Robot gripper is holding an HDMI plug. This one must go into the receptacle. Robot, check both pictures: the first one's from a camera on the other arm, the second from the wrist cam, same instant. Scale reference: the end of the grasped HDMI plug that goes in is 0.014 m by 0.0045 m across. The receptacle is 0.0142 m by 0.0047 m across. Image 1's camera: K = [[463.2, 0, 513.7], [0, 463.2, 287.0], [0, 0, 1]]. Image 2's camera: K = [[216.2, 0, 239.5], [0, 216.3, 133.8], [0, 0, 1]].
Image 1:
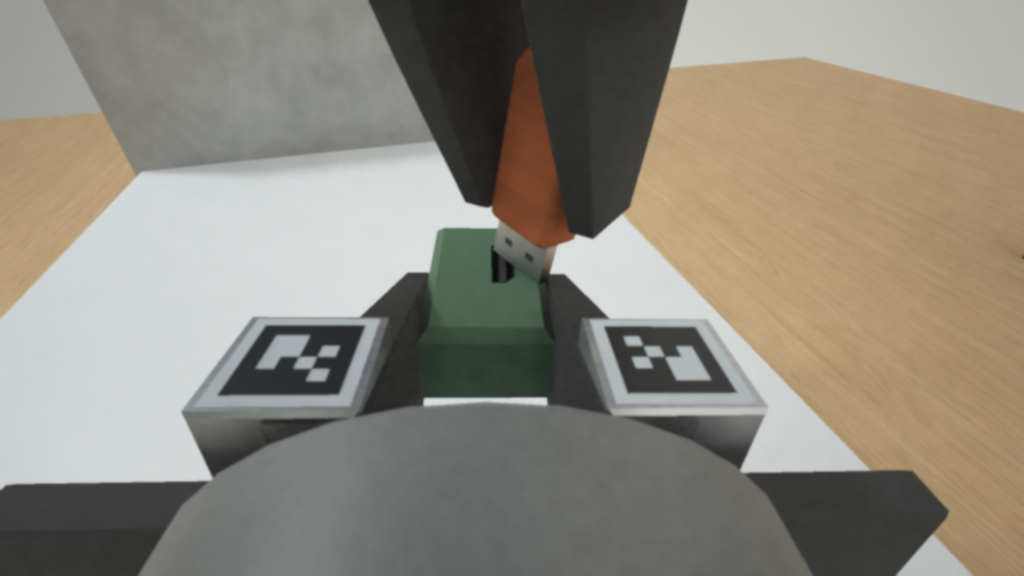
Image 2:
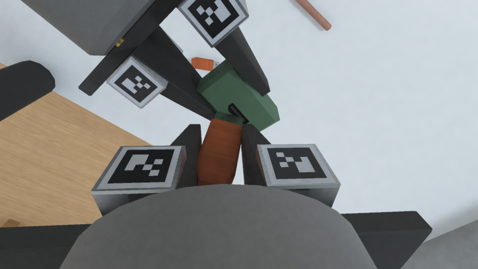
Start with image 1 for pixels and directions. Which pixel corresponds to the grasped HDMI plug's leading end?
[522, 264]
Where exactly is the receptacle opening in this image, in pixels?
[502, 263]
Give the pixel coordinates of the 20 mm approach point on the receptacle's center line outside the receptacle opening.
[505, 171]
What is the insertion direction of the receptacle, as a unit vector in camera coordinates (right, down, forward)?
[-0.04, 0.81, 0.59]
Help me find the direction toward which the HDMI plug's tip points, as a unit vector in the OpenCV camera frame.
[-0.18, 0.80, 0.57]
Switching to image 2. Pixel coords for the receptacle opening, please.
[237, 114]
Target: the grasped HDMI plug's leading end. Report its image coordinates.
[229, 117]
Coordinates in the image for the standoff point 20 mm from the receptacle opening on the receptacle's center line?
[236, 138]
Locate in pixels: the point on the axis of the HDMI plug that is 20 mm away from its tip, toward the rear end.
[221, 144]
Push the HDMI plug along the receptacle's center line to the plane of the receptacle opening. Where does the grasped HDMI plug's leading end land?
[229, 116]
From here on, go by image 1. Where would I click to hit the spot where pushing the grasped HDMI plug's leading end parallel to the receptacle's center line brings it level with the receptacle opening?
[522, 267]
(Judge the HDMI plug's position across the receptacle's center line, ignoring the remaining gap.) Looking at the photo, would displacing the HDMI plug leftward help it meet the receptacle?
Yes
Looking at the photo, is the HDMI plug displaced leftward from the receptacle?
No
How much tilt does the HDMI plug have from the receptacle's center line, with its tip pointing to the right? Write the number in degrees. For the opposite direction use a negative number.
-8
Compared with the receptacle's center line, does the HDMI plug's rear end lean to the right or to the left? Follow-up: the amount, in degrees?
8° right
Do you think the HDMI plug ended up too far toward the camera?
Yes
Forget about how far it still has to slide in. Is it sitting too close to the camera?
Yes
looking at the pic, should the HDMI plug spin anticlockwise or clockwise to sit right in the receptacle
clockwise
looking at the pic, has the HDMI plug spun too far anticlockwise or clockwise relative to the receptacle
anticlockwise
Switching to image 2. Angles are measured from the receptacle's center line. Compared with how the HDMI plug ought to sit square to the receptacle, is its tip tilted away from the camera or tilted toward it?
Toward it
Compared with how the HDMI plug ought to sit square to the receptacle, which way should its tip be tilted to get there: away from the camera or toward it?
Away from the camera
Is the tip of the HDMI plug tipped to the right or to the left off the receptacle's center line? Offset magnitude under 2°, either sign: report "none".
Right
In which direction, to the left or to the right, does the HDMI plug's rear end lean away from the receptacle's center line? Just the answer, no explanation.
Left
